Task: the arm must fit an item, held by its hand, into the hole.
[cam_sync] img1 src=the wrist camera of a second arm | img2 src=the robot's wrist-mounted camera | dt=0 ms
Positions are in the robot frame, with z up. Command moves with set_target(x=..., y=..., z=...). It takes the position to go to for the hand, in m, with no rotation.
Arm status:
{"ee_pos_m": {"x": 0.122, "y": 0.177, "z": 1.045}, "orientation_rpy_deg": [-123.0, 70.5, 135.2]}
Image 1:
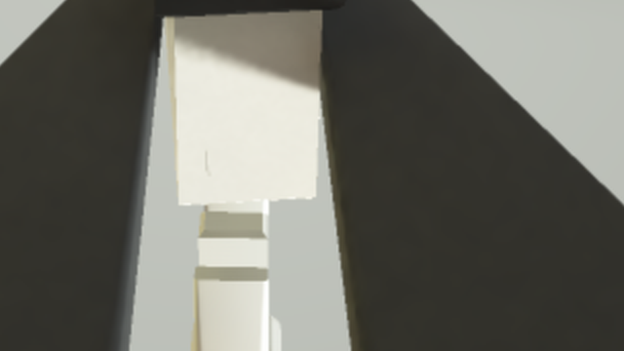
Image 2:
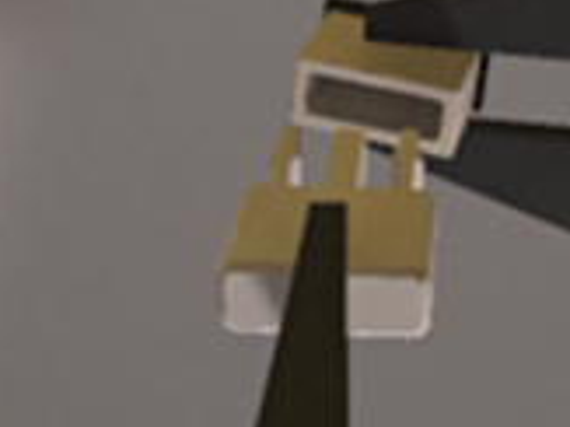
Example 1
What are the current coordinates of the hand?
{"x": 0.122, "y": 0.177, "z": 1.045}
